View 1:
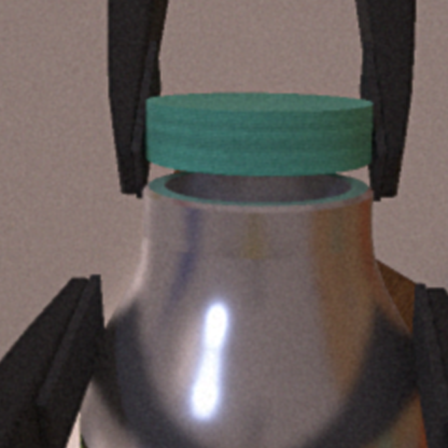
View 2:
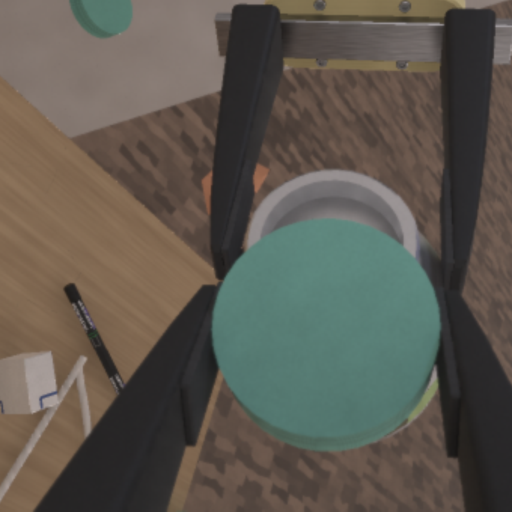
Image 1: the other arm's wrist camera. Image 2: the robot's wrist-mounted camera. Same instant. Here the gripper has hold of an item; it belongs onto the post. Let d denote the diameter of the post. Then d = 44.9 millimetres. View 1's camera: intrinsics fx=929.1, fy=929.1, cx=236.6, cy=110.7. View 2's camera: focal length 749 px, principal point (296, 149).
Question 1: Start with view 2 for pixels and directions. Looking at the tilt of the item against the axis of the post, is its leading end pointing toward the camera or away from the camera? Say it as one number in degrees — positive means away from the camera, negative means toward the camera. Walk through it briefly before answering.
If it were straight, the item would be seen about 20° from end-on
It's seen about 20° from end-on
Its back end leans 20 - 20 = 0°
Final answer: 0
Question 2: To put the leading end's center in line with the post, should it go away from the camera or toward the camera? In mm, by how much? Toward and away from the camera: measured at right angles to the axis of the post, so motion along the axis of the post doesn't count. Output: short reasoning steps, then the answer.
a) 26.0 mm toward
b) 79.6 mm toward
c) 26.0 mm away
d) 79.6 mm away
View 2: leading end at (327, 339), post at (331, 241)
View 1: leading end at (258, 158), post at (257, 184)
Let g be the gap along the axis, d the offset away from view 2's camera, and s the offset to the right in view 2
s ≈ -3.3 mm
In view 2 it looks -22.6 mm out along the axis: 0.46 g + 0.89 d + 0.02 s = -22.6
In view 1 it looks 5.8 mm out along the axis: 0.98 g - 0.17 d - 0.02 s = 5.8
Solving: g = 1.3 mm, d = -26.0 mm
Final answer: c
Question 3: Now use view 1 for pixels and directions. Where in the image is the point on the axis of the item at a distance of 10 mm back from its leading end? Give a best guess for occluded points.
(259, 114)
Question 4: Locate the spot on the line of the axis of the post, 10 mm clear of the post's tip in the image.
(258, 133)
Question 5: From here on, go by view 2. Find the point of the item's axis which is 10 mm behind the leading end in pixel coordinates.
(325, 323)
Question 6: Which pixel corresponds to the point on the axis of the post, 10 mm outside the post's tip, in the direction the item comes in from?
(329, 222)
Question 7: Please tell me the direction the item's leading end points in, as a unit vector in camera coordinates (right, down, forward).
[0.09, 0.56, 0.83]
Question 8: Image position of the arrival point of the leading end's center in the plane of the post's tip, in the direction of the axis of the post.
(328, 341)
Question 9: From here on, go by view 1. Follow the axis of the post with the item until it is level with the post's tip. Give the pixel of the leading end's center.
(258, 163)
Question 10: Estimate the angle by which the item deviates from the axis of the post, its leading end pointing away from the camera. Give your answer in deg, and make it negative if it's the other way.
0
